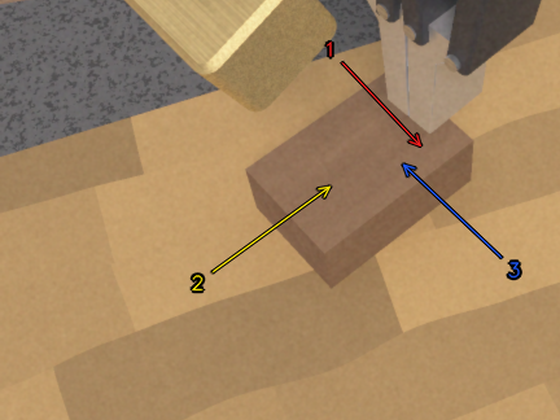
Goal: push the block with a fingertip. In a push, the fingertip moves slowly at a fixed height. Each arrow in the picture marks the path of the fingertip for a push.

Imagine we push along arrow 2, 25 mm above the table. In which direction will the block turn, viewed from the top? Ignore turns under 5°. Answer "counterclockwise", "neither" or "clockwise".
neither
